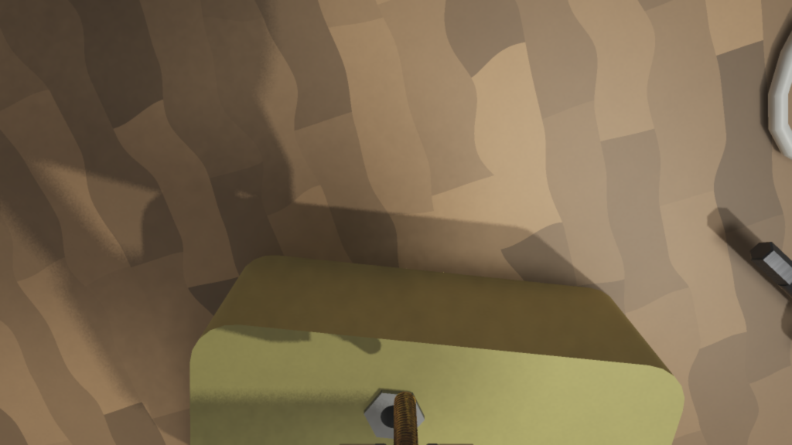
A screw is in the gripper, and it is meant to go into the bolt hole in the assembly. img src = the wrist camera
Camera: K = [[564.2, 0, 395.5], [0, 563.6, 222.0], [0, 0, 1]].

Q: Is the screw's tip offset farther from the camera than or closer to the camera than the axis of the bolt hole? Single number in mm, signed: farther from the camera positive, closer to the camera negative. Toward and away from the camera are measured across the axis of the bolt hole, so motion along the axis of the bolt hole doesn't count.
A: -10.8
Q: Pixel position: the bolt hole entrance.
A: [394, 416]
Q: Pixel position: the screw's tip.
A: [404, 400]
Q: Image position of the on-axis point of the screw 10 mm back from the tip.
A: [405, 438]
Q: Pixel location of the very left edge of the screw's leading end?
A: [393, 400]
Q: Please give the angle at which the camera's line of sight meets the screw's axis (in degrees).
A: 36.3°
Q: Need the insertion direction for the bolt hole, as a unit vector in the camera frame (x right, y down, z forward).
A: [0.00, -0.32, 0.95]
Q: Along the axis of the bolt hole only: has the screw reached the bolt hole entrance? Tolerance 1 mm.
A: No
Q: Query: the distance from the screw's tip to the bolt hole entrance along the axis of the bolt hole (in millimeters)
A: 9.4 mm
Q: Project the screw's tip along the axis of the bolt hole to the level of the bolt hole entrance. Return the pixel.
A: [404, 370]
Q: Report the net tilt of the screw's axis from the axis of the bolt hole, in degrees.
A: 0.0°
